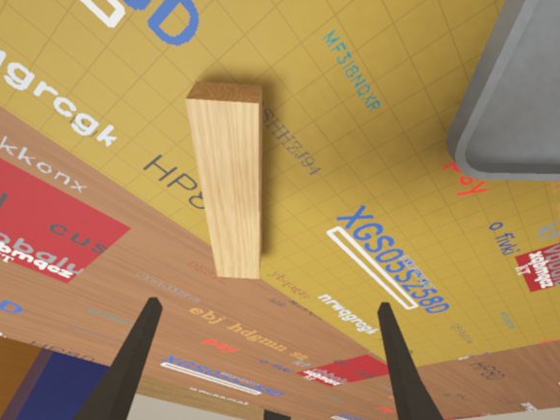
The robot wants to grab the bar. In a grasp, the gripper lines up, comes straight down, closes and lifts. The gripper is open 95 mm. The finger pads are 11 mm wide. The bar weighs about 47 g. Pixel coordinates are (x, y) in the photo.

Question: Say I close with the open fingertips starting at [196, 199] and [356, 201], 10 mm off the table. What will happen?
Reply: It's held firmly, and lifts cleanly.
